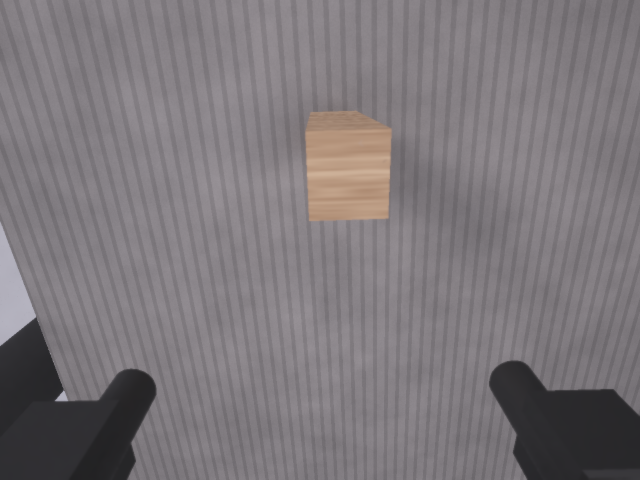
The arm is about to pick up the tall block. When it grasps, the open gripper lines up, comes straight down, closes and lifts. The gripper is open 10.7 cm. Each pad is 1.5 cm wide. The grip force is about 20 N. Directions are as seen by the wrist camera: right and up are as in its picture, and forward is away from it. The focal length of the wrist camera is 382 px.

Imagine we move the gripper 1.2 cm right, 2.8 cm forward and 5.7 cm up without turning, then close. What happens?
It's held firmly, and lifts cleanly.

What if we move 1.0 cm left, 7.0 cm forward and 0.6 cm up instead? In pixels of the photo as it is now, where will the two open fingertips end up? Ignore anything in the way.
(196, 319) and (406, 315)

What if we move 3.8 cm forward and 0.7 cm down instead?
(196, 367) and (448, 361)

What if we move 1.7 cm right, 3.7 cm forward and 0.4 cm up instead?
(234, 340) and (487, 335)

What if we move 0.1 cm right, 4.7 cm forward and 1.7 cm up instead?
(205, 305) and (444, 300)

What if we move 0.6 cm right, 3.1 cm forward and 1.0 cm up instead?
(205, 330) and (470, 325)

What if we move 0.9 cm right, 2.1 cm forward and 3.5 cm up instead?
(205, 271) and (488, 265)

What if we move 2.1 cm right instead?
(223, 383) and (552, 376)
